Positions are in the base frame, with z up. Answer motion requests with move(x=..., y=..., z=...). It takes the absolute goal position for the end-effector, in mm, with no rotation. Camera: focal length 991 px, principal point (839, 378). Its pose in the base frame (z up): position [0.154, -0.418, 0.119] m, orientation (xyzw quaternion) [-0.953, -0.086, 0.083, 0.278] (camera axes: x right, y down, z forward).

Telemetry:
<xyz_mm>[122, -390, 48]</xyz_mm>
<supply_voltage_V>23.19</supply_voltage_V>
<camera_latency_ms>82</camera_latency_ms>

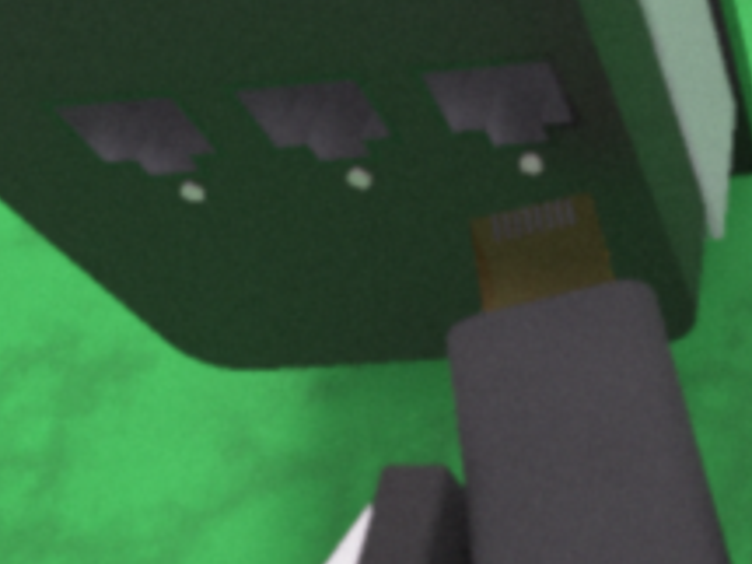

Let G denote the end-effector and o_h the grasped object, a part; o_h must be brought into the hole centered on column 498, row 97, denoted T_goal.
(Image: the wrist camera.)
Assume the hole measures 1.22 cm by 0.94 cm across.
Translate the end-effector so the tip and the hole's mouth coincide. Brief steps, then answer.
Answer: Now at [122, -390, 48]
Move by [-3, 7, 10]
x: 122 - 3 = 119
y: -390 + 7 = -383
z: 48 + 10 = 58
Final answer: move(x=119, y=-383, z=58)
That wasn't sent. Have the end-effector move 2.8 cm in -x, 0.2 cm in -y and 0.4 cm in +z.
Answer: move(x=94, y=-392, z=52)
